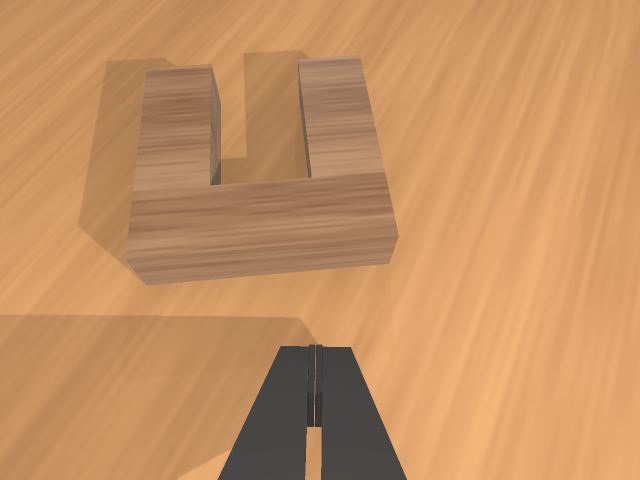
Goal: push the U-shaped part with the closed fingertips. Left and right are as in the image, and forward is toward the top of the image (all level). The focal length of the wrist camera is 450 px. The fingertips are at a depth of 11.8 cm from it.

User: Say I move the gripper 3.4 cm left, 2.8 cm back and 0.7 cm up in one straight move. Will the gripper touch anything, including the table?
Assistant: No.

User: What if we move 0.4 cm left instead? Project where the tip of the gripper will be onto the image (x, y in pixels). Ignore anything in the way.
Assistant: [299, 360]

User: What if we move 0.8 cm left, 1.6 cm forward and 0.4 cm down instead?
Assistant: [286, 308]
